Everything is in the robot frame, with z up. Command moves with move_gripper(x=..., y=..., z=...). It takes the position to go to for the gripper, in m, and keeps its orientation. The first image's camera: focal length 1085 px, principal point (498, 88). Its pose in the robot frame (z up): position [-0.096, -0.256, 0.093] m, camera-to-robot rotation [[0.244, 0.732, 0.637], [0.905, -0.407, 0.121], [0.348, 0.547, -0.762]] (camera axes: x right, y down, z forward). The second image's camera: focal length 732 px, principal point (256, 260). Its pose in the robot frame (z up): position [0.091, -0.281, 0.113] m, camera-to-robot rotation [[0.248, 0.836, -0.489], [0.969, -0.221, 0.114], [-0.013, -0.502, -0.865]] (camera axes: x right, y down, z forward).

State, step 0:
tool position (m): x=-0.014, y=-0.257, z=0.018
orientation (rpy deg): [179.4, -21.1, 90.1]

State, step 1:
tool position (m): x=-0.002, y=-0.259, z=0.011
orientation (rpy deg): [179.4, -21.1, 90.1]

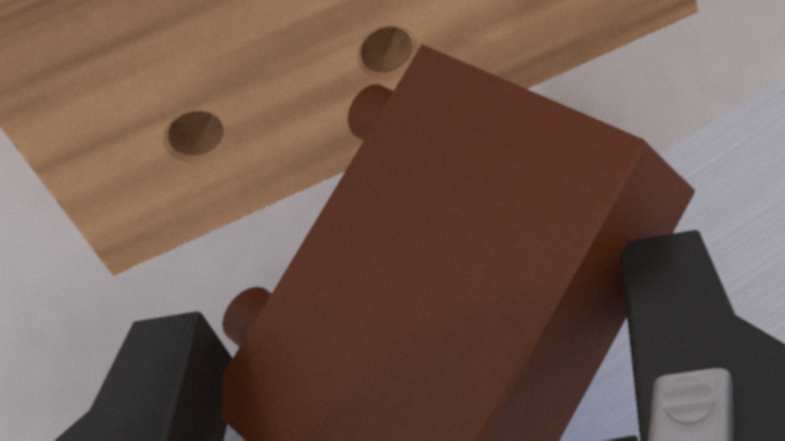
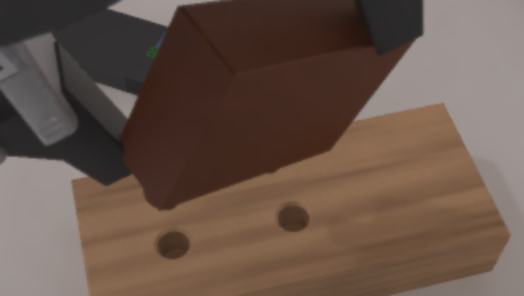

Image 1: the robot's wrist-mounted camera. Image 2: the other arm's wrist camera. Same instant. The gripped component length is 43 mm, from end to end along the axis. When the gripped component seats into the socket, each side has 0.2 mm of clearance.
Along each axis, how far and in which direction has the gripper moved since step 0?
x=0.012, y=-0.002, z=-0.007
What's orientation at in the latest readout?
[179.4, -21.1, 90.1]
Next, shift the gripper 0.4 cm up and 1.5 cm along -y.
move_gripper(x=-0.002, y=-0.274, z=0.015)
